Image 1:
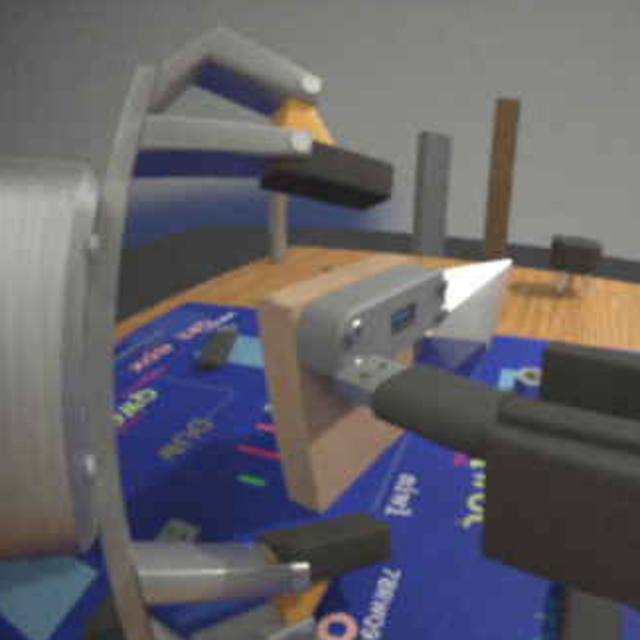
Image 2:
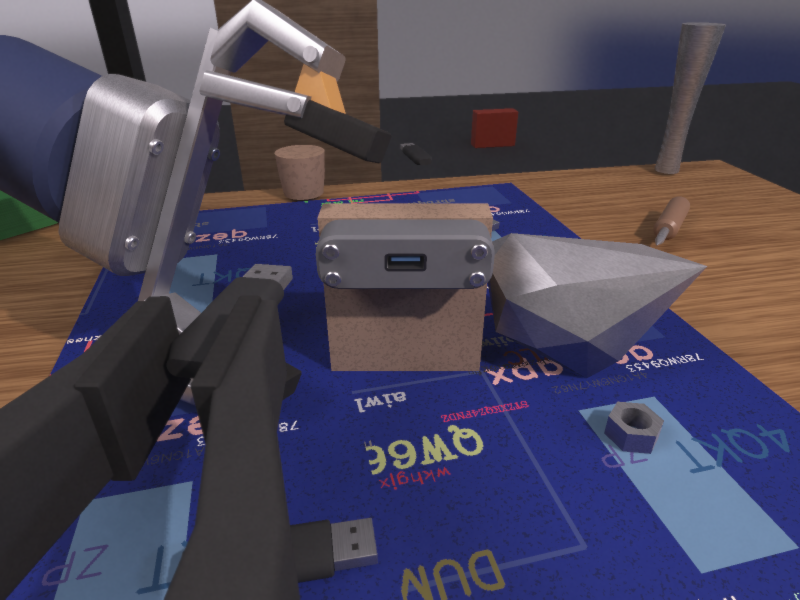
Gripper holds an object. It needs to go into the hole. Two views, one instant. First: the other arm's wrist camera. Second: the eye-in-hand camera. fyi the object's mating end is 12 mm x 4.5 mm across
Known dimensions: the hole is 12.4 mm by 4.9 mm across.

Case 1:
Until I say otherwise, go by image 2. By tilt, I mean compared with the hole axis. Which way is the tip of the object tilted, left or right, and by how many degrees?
Right, 9.8 degrees

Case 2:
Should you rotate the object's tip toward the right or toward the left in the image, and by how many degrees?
Toward the left, 9.8°

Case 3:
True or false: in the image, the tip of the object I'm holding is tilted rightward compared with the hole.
True

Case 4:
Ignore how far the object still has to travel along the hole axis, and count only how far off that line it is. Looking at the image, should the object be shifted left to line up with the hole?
No

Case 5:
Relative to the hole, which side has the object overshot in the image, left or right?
Left
